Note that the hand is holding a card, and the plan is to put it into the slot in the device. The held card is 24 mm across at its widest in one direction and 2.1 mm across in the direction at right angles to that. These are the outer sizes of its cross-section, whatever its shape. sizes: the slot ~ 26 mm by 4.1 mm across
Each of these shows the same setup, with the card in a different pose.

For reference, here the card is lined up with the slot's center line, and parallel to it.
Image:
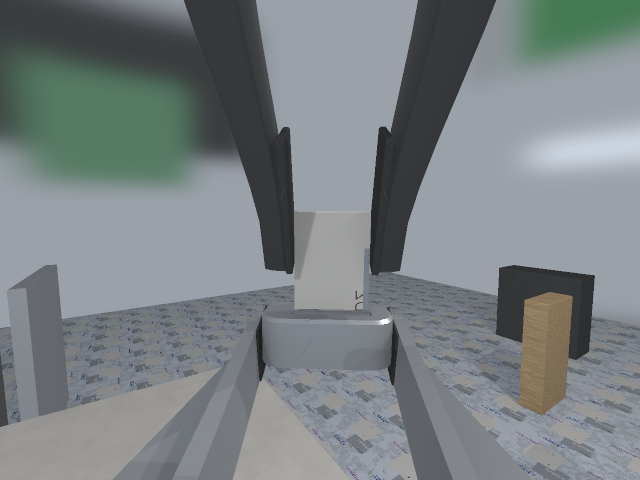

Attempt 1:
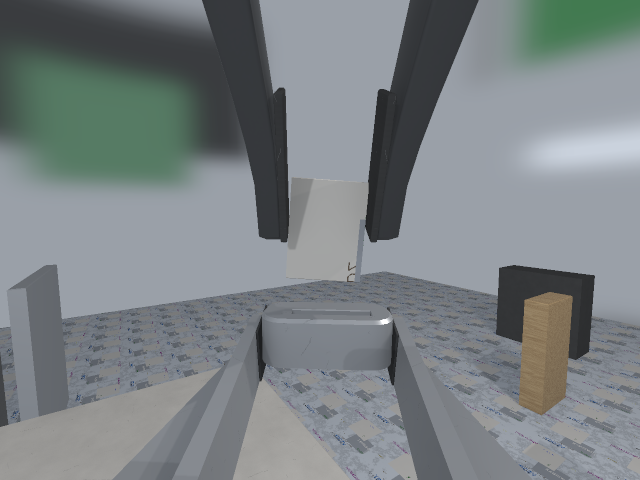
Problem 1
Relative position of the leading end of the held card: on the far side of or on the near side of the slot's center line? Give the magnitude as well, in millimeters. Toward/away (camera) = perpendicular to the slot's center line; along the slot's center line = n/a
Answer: 0 mm
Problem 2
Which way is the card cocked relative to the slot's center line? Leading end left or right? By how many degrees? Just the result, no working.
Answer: left, 4 deg
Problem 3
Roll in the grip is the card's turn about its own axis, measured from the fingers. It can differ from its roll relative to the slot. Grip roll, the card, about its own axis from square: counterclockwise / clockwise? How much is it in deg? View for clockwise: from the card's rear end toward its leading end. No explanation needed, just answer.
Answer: 0 deg
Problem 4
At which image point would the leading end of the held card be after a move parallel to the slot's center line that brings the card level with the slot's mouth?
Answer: [322, 311]
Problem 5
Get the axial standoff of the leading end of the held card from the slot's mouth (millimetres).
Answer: 11 mm

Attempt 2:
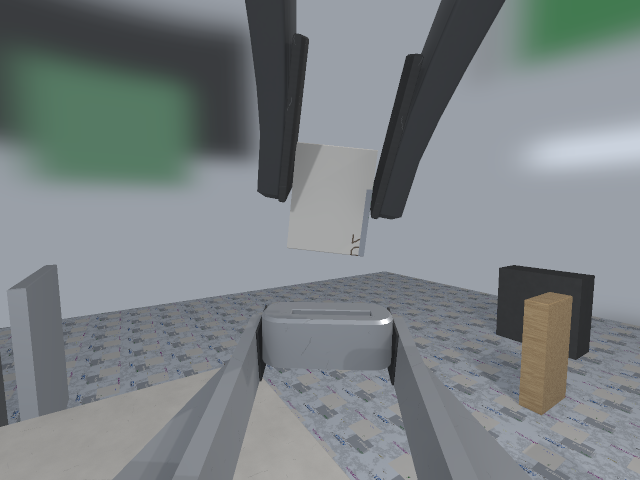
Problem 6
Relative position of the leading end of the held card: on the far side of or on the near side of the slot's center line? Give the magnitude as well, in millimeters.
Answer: near side, 2 mm
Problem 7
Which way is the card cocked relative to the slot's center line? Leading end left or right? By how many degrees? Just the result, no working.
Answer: left, 6 deg
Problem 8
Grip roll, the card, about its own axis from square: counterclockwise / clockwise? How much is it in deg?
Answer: 0 deg
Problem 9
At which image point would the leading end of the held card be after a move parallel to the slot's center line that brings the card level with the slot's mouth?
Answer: [324, 314]
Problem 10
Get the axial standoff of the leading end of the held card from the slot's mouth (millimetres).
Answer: 21 mm

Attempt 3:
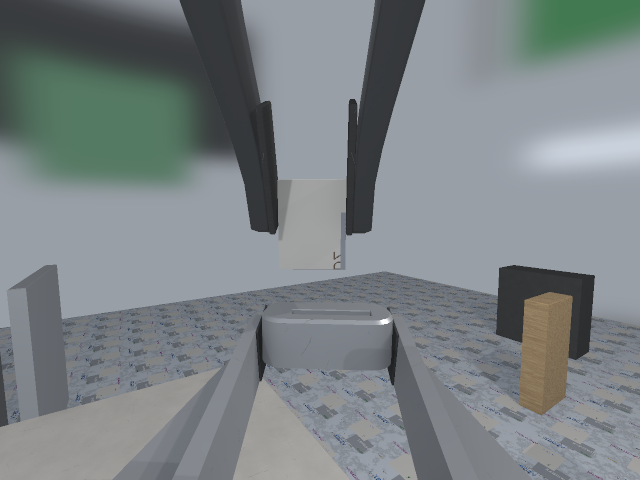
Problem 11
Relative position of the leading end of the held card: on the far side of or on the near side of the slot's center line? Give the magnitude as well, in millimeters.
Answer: far side, 12 mm
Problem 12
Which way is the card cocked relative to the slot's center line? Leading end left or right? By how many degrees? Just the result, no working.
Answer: 0 deg
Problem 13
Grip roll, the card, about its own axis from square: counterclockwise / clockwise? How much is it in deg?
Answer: counterclockwise, 2 deg
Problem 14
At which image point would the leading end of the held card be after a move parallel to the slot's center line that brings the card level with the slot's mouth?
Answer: [312, 299]
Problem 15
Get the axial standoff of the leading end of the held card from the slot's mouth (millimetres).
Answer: 12 mm

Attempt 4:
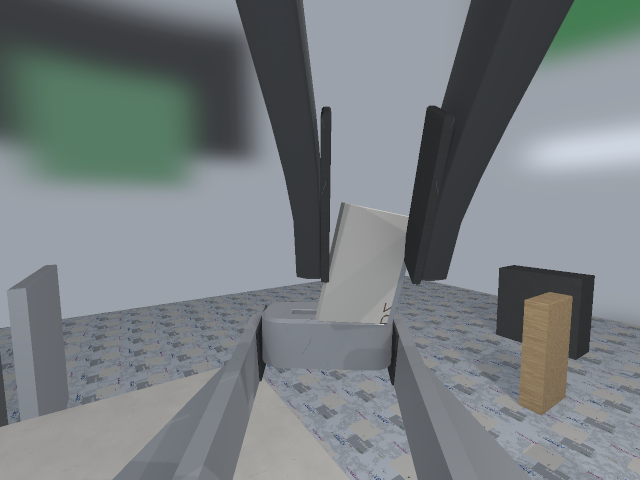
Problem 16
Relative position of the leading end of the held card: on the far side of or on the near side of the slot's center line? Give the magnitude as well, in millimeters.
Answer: near side, 14 mm
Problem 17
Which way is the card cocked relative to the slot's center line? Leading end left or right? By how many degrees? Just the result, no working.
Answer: left, 12 deg
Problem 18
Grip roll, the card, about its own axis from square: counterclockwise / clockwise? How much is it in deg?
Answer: counterclockwise, 24 deg
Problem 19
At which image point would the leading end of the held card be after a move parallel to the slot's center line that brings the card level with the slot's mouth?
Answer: [354, 330]
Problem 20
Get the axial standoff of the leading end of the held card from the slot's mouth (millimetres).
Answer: 3 mm

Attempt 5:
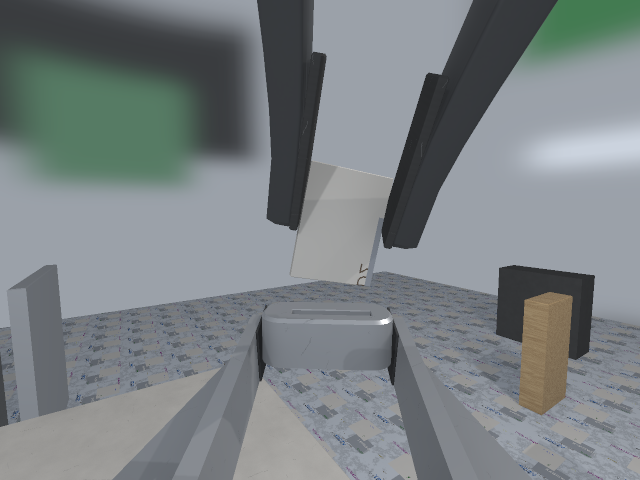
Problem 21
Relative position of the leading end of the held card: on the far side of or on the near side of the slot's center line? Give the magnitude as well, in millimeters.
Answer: near side, 11 mm
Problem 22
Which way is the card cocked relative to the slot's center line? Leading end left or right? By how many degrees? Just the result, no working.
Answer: left, 10 deg
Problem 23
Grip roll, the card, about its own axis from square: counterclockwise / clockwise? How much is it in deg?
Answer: counterclockwise, 15 deg
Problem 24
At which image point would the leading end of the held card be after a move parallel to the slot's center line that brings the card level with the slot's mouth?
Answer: [329, 325]
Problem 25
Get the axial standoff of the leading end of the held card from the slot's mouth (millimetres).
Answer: 14 mm

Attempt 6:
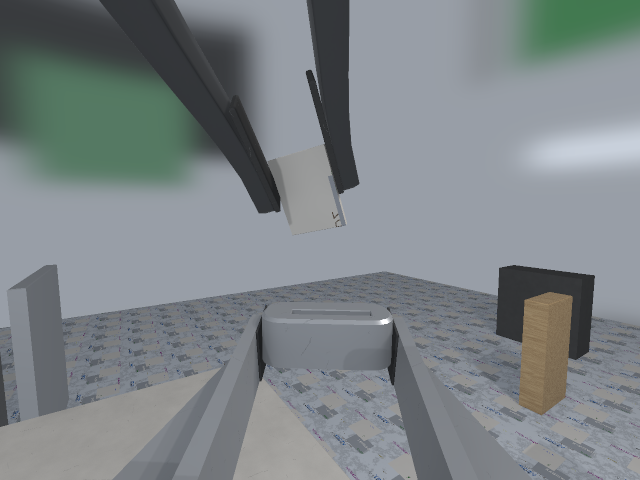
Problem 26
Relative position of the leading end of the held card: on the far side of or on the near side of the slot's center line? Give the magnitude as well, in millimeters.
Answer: far side, 29 mm
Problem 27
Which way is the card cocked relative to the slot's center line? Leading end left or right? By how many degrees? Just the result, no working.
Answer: right, 17 deg
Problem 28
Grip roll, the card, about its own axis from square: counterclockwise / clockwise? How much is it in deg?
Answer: clockwise, 17 deg
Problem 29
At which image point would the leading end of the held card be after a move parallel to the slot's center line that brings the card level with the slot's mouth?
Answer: [318, 286]
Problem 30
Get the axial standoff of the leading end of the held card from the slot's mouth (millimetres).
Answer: 24 mm
